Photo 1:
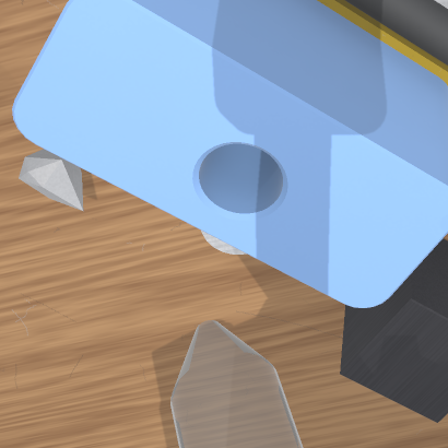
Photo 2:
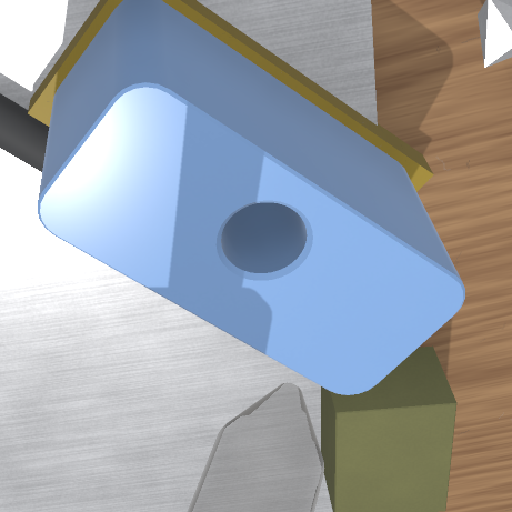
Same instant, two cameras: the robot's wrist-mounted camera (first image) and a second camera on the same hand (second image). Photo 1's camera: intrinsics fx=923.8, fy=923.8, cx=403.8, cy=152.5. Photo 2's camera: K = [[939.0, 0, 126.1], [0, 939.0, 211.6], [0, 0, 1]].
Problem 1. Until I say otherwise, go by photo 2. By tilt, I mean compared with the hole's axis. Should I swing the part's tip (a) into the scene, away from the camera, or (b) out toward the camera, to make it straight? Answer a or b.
b

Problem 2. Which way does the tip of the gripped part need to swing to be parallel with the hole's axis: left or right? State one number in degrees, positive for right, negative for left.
-20
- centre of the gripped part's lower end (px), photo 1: [208, 329]
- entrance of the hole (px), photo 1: [240, 182]
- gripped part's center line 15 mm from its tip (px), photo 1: [224, 387]
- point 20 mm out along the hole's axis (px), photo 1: [225, 235]
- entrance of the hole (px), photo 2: [264, 241]
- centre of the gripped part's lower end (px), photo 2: [289, 392]
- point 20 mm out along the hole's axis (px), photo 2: [276, 295]
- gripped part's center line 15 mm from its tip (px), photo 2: [271, 450]
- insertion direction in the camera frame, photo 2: [0.00, -0.53, 0.85]
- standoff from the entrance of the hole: 49 mm
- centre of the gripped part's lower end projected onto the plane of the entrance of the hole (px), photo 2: [257, 242]
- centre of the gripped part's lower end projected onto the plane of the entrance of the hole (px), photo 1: [246, 181]
